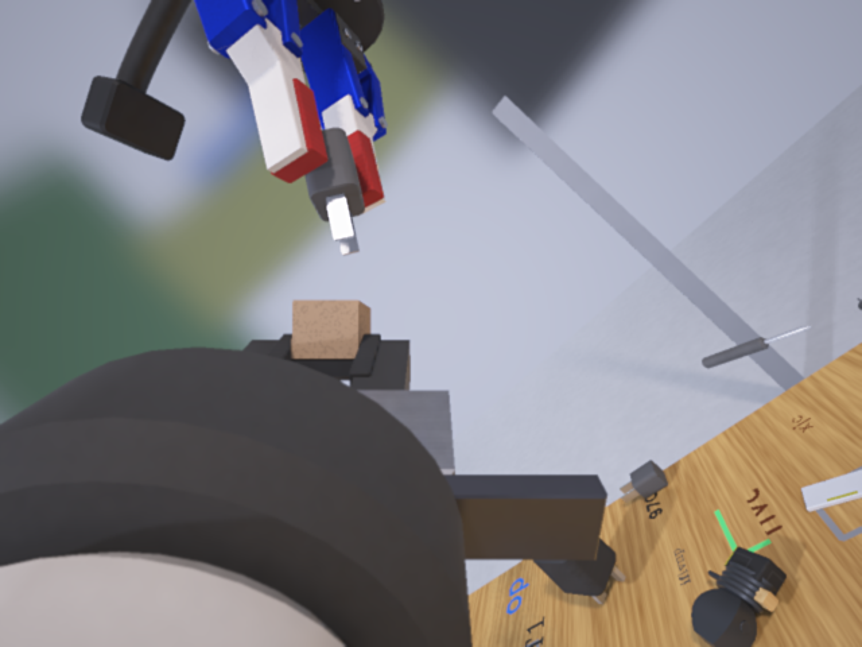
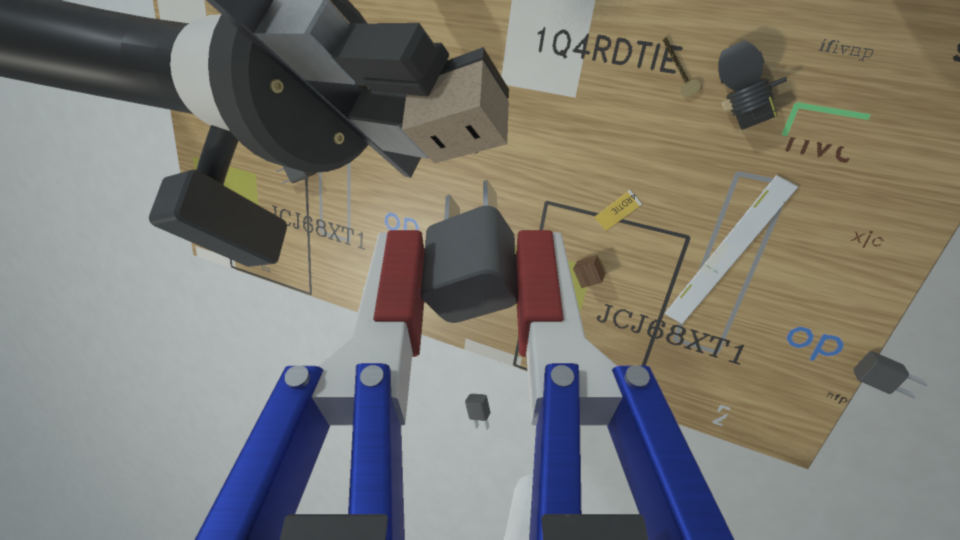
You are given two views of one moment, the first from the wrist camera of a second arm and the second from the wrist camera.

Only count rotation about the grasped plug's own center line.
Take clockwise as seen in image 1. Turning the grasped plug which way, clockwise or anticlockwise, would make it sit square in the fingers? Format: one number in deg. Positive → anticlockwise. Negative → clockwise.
27
